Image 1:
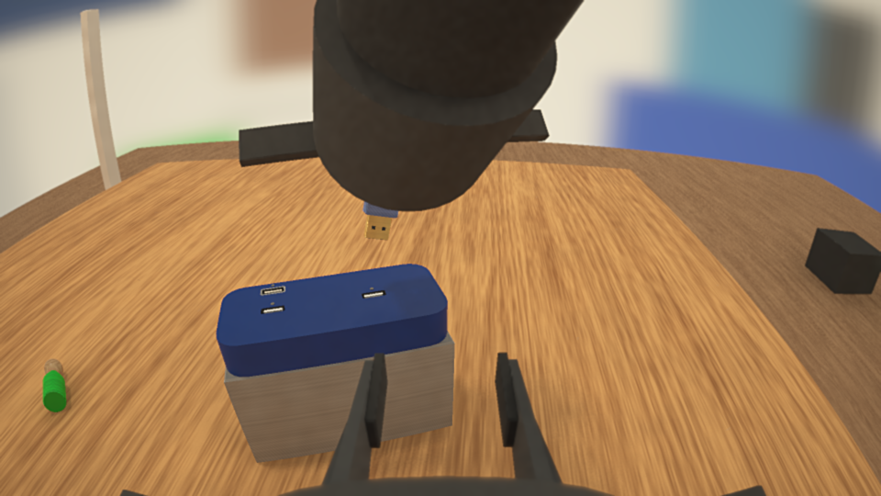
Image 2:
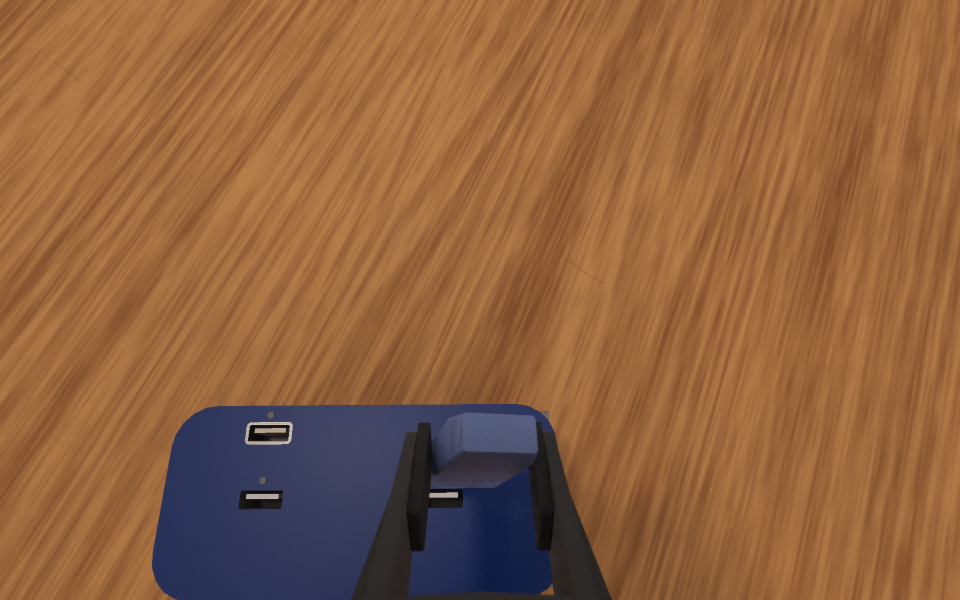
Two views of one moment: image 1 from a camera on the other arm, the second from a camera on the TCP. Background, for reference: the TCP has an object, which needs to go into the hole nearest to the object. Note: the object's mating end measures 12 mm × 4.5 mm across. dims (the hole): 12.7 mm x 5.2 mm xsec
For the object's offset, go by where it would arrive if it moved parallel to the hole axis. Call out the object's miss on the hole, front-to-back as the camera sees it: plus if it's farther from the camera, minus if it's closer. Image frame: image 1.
+5.6 mm
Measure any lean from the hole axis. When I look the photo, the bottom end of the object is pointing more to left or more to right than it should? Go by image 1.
left
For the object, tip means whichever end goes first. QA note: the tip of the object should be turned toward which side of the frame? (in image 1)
Right
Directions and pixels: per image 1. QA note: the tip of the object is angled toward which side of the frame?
Left
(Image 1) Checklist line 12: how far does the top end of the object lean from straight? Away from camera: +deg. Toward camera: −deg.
11°
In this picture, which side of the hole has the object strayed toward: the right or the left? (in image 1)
It has strayed toward the right.
